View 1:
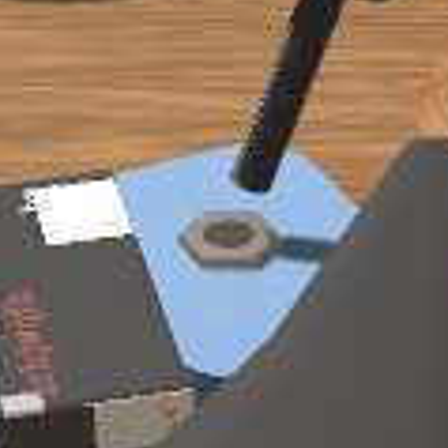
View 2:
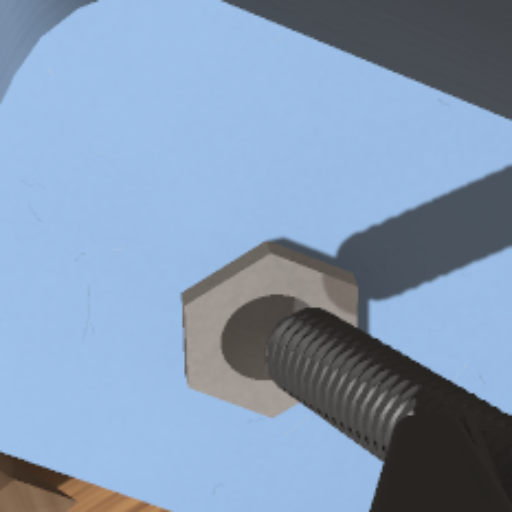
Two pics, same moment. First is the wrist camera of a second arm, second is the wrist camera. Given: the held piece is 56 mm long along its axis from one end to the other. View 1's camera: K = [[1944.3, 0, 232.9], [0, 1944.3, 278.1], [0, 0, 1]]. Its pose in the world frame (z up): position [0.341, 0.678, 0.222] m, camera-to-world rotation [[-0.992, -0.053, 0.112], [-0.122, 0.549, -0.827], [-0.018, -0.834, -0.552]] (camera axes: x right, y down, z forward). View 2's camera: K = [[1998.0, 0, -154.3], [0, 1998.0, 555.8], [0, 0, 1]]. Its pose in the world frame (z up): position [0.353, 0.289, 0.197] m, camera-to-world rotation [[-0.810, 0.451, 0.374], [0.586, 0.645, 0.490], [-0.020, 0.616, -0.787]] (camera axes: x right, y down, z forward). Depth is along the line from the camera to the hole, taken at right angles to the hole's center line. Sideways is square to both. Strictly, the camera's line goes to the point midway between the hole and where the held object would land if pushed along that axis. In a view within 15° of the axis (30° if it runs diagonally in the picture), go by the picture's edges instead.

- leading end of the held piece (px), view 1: (249, 183)
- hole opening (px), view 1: (229, 234)
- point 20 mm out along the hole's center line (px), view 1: (227, 135)
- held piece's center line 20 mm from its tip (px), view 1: (288, 83)
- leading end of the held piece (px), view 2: (305, 350)
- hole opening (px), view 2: (271, 338)
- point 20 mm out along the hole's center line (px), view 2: (306, 464)
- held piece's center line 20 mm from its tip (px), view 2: (405, 415)
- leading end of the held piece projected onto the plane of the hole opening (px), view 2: (289, 297)
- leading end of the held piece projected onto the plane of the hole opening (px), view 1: (250, 226)
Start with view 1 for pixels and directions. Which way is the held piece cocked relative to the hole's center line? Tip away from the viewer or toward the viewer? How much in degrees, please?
5 degrees toward
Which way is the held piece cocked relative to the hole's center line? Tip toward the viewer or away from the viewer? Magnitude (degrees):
5 degrees toward
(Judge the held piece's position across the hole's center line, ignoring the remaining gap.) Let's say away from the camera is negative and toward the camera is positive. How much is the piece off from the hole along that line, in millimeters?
-2.4 mm
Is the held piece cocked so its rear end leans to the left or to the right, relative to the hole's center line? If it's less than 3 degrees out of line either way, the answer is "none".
right
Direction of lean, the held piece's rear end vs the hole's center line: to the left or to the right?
right
